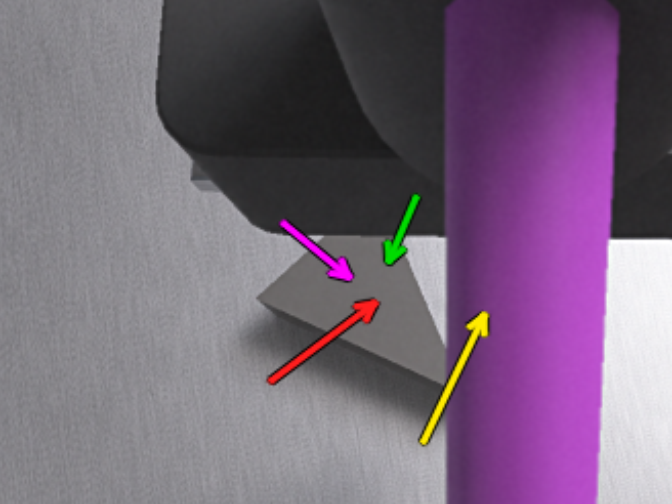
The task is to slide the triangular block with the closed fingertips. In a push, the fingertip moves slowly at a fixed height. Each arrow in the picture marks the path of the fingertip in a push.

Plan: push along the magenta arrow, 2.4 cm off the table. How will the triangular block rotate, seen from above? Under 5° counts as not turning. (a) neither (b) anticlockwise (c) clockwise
a
